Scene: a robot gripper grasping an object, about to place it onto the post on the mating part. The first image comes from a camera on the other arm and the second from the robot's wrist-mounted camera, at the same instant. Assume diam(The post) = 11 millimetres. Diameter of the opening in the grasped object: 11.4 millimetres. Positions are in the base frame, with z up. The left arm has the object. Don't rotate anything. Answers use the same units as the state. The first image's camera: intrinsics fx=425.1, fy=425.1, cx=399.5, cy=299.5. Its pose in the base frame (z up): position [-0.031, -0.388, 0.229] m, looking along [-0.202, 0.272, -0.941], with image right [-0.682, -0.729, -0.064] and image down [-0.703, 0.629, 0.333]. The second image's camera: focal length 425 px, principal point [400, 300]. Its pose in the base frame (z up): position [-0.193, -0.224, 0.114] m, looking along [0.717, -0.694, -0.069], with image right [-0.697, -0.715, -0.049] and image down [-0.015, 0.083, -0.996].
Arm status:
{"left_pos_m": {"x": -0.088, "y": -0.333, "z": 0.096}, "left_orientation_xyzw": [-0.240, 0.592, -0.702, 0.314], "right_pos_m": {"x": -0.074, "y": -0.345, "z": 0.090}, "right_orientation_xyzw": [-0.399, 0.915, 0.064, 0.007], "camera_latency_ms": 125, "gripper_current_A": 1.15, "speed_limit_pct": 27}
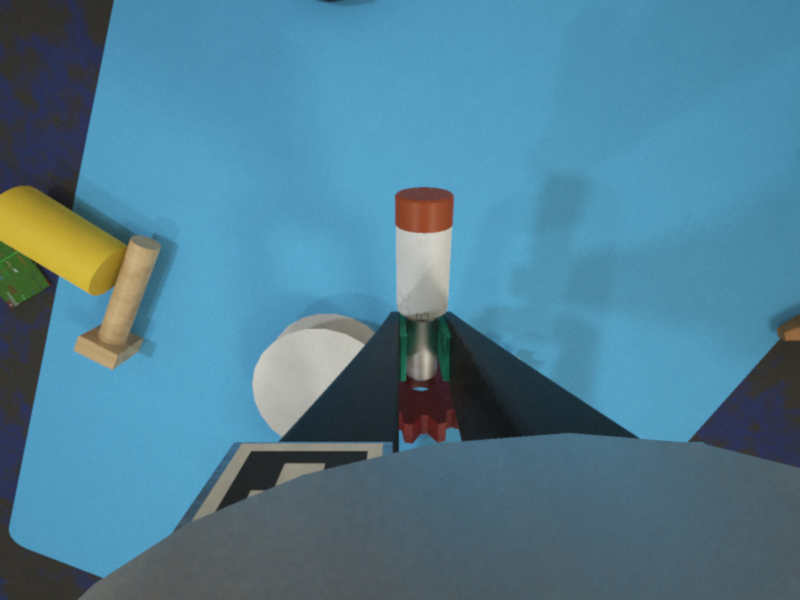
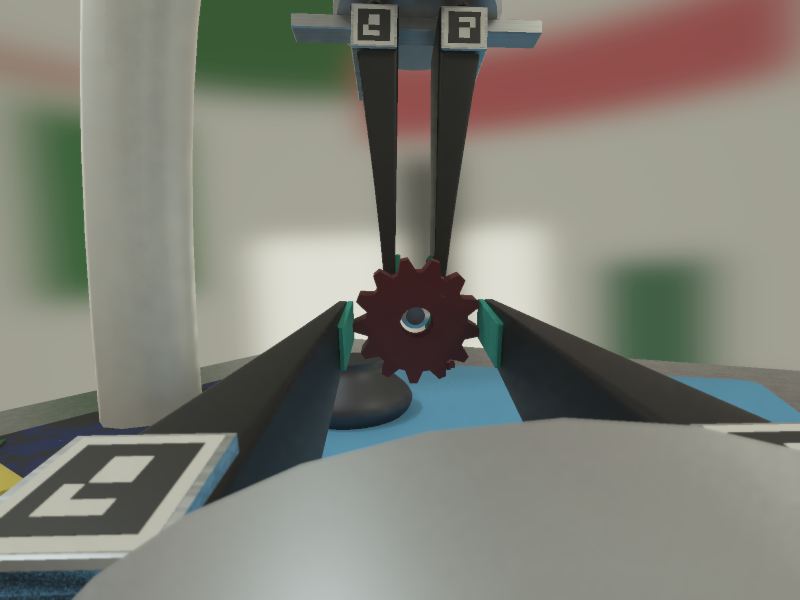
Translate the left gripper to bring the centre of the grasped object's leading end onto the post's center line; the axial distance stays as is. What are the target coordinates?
{"x": -0.088, "y": -0.333, "z": 0.096}
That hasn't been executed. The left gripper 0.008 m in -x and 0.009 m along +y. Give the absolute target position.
{"x": -0.096, "y": -0.324, "z": 0.096}
